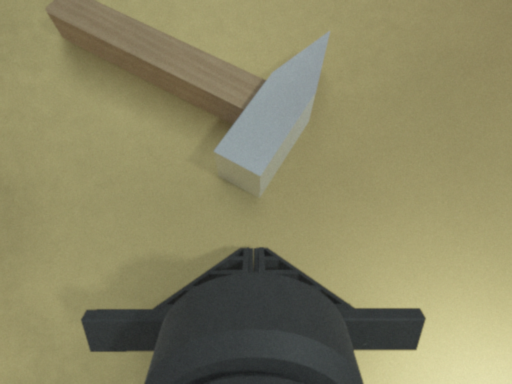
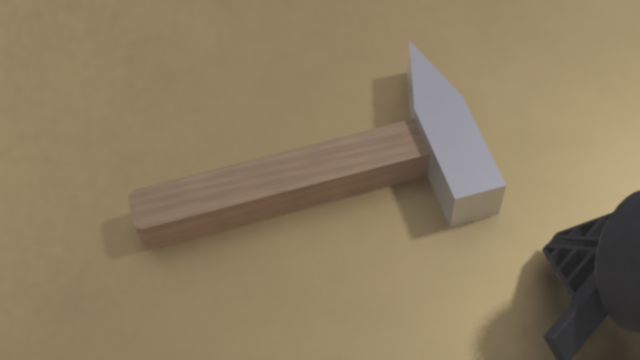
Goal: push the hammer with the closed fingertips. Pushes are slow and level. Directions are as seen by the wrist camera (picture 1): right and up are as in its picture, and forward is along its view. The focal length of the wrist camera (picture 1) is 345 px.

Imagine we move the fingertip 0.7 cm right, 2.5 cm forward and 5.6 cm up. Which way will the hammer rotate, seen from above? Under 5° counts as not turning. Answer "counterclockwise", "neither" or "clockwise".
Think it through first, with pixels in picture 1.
The push goes from (253, 252) to (265, 146).
In picture 1, it goes mostly up.
The center of mass is at (265, 112). Projected to the push's height, it's at (264, 116).
The push's line passes through the center of mass.
Pushing up, through the center of mass, slides it with almost no turn.
Answer: neither
